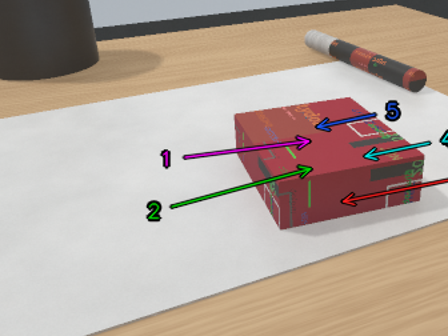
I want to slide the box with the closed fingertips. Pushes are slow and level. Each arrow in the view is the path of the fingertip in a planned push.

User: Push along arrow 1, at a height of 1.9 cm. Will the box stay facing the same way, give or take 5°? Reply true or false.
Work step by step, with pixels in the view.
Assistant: The push goes from (184, 157) to (308, 141).
In the view, it goes mostly right.
The center of mass is at (319, 154). Projected to the push's height, it's at (319, 140).
The push's line passes through the center of mass.
Pushing right, through the center of mass, slides it with almost no turn.
Answer: true
